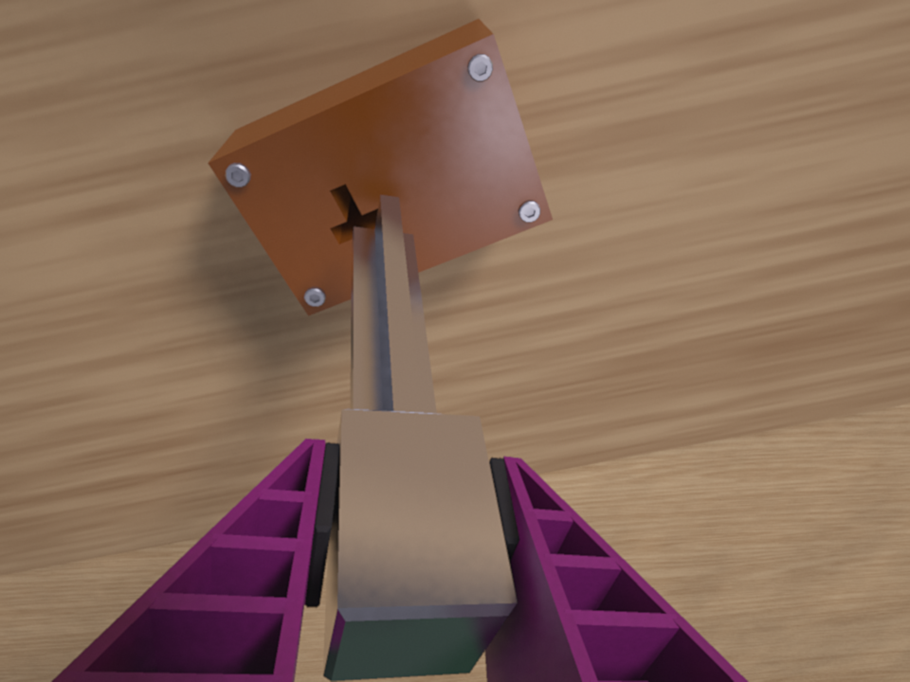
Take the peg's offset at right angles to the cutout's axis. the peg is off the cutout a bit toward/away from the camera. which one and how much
toward, 6 mm
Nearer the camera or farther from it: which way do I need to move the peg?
Farther from it.
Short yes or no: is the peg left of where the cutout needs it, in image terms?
No
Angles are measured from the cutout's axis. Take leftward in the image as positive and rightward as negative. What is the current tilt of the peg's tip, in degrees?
4.1°
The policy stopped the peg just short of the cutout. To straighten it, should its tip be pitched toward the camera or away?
Its tip should be pitched away from the camera.
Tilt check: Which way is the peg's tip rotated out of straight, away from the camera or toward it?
The tip is rotated 7.7° toward the camera.
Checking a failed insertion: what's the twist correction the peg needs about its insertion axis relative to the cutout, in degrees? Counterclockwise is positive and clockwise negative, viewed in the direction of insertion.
33.7°
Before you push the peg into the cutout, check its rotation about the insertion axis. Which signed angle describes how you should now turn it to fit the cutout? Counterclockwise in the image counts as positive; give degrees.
+33.7°
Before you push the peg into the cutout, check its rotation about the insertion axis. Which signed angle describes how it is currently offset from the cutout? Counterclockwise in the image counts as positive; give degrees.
-33.7°
